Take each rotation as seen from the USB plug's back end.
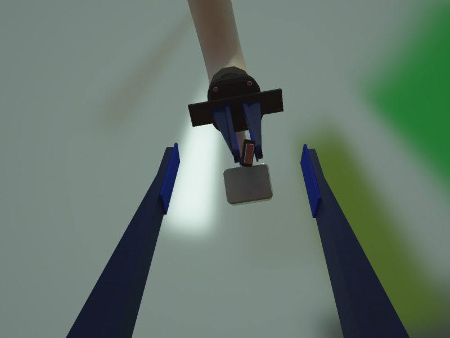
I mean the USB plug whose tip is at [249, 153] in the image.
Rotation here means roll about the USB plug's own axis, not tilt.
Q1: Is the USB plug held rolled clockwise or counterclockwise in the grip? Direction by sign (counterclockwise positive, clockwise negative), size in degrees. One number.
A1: 17
